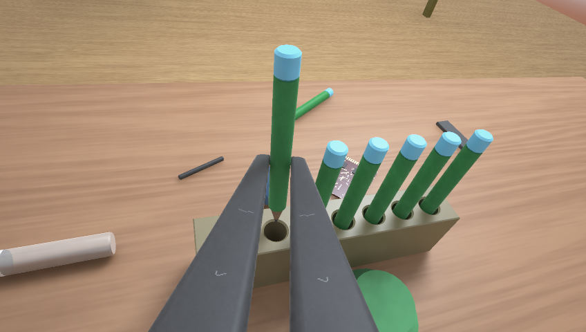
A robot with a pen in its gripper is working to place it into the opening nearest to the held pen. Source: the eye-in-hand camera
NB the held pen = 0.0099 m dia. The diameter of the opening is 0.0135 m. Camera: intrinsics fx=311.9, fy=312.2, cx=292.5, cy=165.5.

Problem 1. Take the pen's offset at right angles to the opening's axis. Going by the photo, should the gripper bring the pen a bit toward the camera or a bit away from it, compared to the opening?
A bit toward the camera, 4.7 mm.
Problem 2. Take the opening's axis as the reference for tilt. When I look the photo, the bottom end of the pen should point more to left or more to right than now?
left
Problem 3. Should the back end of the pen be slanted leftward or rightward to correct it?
It should be slanted rightward.
